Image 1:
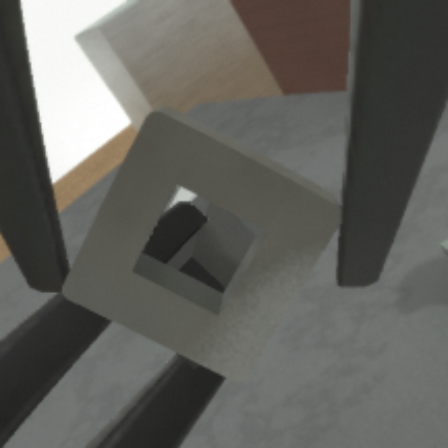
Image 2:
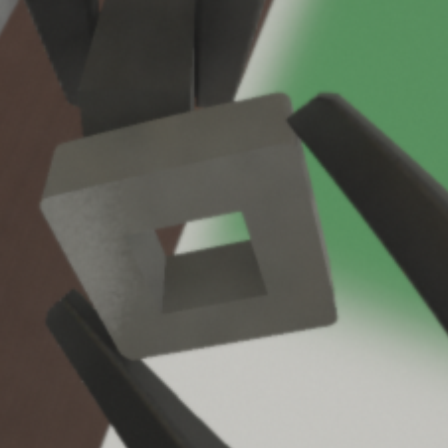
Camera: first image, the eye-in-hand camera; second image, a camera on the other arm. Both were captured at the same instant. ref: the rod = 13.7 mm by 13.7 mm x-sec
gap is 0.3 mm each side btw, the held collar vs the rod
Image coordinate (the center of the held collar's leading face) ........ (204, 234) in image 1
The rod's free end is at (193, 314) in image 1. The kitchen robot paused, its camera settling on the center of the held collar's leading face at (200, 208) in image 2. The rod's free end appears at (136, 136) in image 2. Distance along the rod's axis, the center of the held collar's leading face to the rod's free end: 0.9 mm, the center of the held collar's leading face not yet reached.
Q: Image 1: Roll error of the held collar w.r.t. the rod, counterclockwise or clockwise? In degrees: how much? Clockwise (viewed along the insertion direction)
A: counterclockwise, 16.1°
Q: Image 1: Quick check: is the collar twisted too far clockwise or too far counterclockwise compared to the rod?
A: counterclockwise
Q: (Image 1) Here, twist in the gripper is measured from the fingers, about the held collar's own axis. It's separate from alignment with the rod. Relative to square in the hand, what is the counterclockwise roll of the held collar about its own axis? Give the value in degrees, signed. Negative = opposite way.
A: -29.6
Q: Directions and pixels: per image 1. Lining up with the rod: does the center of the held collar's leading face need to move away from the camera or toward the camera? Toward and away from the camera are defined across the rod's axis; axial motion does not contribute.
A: away
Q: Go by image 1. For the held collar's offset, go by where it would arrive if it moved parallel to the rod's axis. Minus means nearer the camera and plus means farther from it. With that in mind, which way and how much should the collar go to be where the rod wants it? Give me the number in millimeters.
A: +13.6 mm
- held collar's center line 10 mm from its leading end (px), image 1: (199, 249)
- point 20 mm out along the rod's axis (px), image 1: (182, 360)
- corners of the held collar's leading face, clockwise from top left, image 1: (160, 102), (340, 197), (243, 358), (74, 273)
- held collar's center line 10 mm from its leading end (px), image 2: (199, 259)
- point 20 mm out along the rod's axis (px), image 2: (122, 241)
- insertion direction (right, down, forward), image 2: [0.01, -0.73, 0.68]
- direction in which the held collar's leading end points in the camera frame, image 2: [0.01, -0.73, 0.68]
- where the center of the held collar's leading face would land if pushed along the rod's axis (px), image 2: (200, 204)
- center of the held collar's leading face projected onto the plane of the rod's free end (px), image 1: (204, 232)
